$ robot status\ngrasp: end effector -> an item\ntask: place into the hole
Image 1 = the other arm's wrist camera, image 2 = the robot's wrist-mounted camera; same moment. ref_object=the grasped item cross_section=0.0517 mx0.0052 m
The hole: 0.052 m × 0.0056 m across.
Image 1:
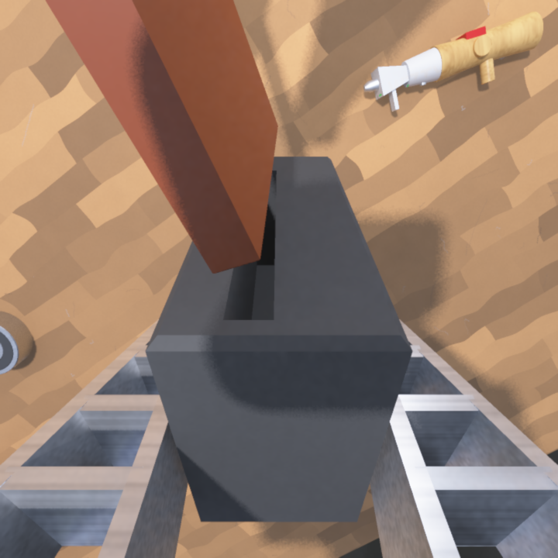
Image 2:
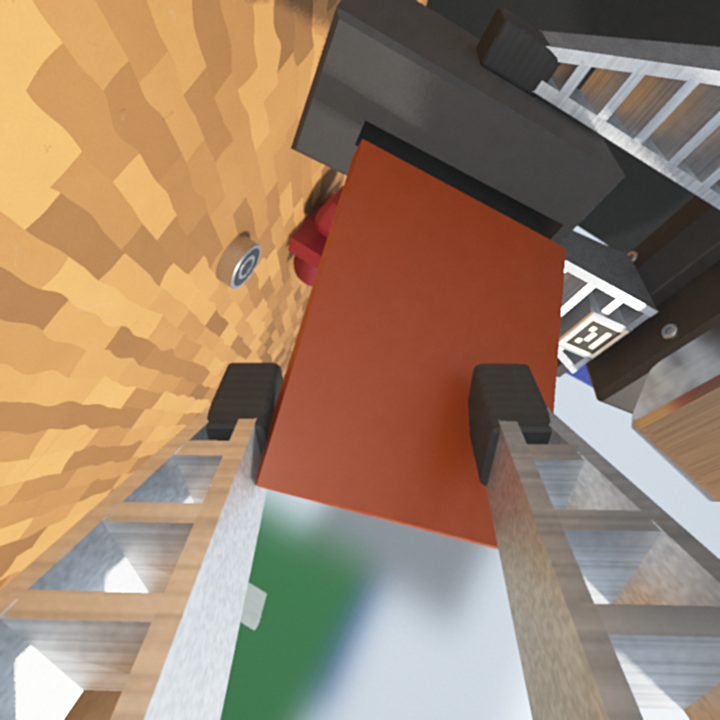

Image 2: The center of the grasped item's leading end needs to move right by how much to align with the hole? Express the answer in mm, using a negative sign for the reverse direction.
0
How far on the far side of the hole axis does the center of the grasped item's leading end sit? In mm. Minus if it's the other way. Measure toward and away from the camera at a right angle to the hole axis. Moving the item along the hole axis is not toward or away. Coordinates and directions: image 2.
0
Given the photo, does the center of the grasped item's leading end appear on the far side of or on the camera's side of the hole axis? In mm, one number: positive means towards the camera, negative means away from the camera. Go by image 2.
0
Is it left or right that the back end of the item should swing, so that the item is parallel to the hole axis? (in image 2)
Right
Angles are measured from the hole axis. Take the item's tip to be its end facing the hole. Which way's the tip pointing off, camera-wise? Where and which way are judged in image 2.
Toward the camera.
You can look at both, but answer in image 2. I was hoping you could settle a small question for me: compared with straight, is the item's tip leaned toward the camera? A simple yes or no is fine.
Yes
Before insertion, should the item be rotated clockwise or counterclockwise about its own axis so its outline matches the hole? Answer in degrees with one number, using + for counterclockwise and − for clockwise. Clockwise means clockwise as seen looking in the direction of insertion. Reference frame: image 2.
2
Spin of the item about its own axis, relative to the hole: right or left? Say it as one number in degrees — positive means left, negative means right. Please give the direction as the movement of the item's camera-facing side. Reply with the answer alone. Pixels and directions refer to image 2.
-2
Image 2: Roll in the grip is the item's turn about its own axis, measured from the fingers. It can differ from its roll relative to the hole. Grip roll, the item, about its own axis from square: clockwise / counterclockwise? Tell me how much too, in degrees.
Clockwise, 25°
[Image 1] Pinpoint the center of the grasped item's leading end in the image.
[257, 174]
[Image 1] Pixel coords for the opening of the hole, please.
[259, 218]
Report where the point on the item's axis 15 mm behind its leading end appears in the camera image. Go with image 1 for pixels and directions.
[214, 71]
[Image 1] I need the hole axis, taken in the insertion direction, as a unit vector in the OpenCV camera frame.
[0.00, 0.82, 0.58]
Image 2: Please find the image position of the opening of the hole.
[463, 186]
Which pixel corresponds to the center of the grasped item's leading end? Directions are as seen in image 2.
[465, 204]
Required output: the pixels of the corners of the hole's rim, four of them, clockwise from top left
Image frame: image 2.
[365, 120], [564, 225], [547, 243], [354, 144]
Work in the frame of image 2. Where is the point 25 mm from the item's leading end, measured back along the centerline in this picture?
[447, 304]
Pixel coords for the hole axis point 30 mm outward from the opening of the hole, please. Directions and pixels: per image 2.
[471, 267]
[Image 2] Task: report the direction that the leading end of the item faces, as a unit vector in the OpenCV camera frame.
[0.23, -0.91, 0.35]
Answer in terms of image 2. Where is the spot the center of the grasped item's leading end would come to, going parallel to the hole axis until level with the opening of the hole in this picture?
[463, 186]
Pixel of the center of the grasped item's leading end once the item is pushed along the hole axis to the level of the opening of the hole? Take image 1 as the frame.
[259, 218]
